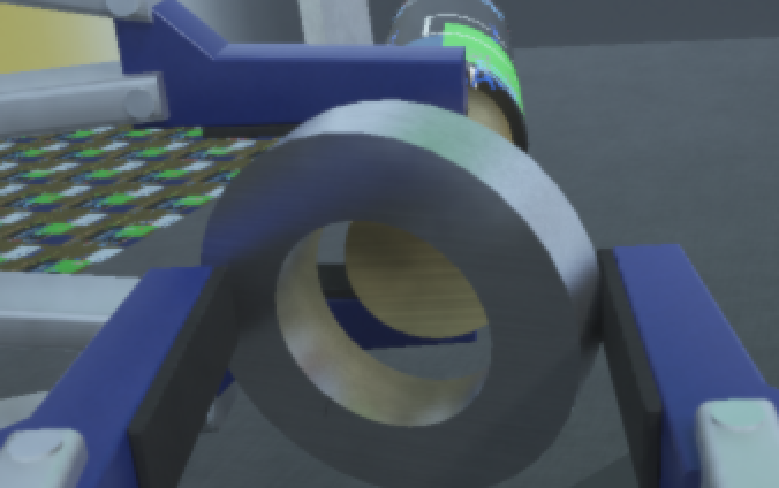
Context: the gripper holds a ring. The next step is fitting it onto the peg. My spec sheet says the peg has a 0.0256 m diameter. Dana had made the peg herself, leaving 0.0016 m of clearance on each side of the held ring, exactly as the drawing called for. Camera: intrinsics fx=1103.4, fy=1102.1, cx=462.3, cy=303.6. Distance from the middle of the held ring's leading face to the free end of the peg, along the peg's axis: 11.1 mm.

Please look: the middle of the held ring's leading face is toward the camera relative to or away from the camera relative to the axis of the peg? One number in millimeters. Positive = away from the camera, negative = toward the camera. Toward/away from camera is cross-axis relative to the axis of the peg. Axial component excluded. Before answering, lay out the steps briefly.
Leading end at (415, 285), peg at (435, 256)
Gap along the axis ≈ 11.1 mm
Pushed straight on, it lands at (419, 253)
Its miss has a component of 1.5 px toward the camera
Scale that way ≈ 6.61 px/mm
Offset = 1.5 / 6.61 = 0.2 mm
Answer: -0.2

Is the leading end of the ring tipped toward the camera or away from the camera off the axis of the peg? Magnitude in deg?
toward, 7°

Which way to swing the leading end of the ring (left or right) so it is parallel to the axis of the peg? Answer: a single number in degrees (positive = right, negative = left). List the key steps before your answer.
Leading end at (415, 285)
10 mm back along its center line: (384, 322)
If it were straight, that would be at (412, 318)
The difference has a component of 27.5 px left
At about 8.15 px/mm, that's 27.5 / 8.15 = 3.4 mm
Its back end leans asin(3.4 / 10) = 20° that way, so its leading end points right
Answer: -20
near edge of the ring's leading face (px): (421, 102)
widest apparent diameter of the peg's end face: 182 px
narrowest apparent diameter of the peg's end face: 167 px
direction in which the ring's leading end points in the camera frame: [0.35, -0.47, 0.81]
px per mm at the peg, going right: 7.1
